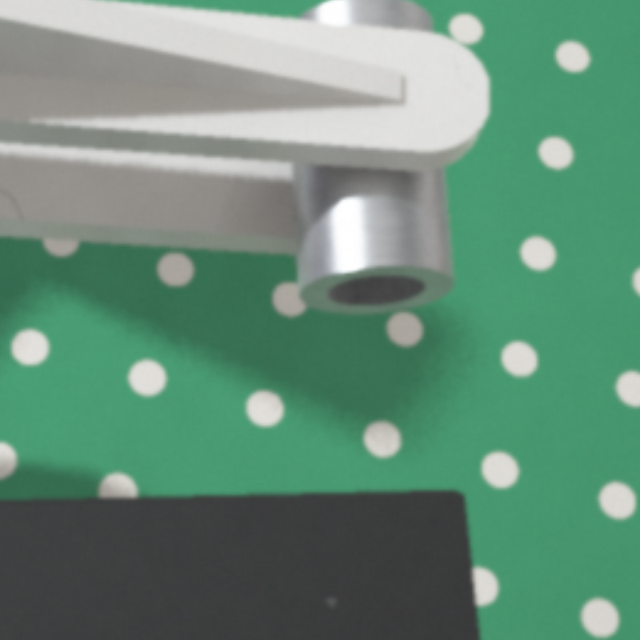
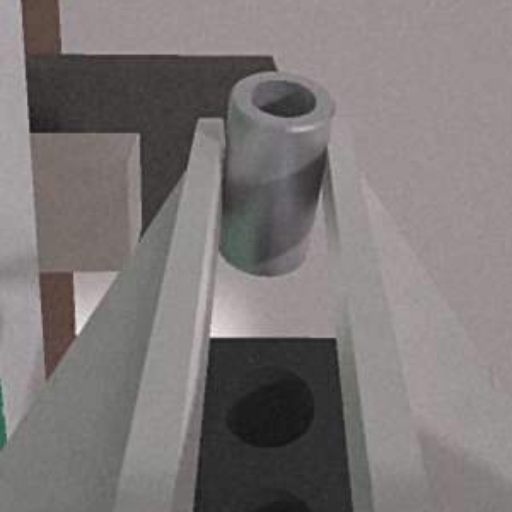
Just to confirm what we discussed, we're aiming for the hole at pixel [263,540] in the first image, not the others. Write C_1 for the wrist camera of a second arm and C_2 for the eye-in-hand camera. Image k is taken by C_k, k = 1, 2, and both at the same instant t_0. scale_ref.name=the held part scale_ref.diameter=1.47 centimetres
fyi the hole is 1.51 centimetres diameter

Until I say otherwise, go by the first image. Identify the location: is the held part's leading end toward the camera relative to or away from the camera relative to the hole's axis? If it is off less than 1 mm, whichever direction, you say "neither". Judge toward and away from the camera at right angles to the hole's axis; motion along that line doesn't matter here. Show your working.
The first image: leading end at [375, 290], hole at [263, 540]
The second image: leading end at [263, 242], hole at [268, 405]
Let g be the gap along the axis, d the offset away from the first image's camera, and s the offset to the right in the first image
s ≈ 12.1 mm
In the first image it looks 23.3 mm out along the axis: 0.97 g - 0.24 d + 0.01 s = 23.3
In the second image it looks -0.8 mm across the axis (right is positive): -0.99 d + 0.17 s = -0.8
Solving: g = 24.6 mm, d = 2.9 mm
Final answer: Away
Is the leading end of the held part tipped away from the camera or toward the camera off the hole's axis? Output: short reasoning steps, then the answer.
Leading end at [375, 290]
10 mm back along its center line: [369, 193]
If it were straight, that would be at [367, 197]
The difference has a component of 5.0 px toward the camera
At about 4.75 px/mm, that's 5.0 / 4.75 = 1.1 mm
Its back end leans asin(1.1 / 10) = 6° that way, so its leading end points away from the camera
Final answer: Away
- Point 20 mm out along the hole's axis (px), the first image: [250, 334]
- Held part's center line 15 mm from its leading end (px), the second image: [273, 168]
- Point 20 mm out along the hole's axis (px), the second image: [268, 323]
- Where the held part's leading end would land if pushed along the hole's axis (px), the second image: [264, 344]
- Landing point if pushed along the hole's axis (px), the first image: [398, 540]
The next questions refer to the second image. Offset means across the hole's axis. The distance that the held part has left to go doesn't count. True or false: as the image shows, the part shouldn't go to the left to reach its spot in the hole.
True
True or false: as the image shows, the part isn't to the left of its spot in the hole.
False
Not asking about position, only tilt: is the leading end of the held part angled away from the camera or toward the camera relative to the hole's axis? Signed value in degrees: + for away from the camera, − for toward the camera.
0
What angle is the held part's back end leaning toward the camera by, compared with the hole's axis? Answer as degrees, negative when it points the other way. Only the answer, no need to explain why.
0
